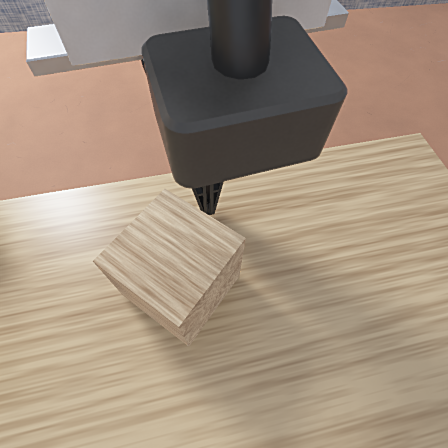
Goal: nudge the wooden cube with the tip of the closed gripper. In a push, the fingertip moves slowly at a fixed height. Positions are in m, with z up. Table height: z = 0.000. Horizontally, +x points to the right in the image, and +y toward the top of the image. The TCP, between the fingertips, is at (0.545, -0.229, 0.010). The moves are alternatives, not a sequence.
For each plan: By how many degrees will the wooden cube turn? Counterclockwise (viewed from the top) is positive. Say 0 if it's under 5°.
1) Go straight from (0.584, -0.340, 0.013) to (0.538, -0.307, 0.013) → -20
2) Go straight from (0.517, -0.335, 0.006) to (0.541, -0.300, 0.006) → 35
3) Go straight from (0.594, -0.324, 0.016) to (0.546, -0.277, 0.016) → 27
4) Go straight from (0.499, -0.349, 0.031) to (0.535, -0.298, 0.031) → 22
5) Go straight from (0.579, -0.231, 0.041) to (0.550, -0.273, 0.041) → -14
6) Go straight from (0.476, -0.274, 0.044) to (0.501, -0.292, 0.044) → 18
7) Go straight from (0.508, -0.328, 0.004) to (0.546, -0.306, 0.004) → 40
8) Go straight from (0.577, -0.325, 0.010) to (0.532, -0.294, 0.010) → -28
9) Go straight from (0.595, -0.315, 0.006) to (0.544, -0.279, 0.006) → 21
